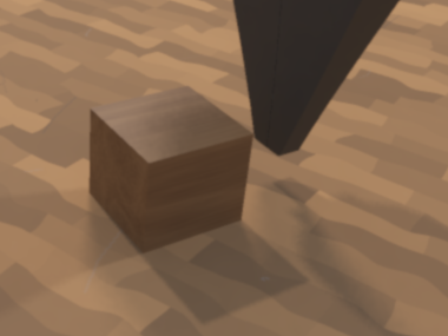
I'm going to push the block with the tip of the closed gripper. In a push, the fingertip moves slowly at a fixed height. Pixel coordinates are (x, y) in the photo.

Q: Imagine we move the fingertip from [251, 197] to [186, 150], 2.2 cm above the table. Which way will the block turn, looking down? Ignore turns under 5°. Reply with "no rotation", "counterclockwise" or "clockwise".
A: no rotation
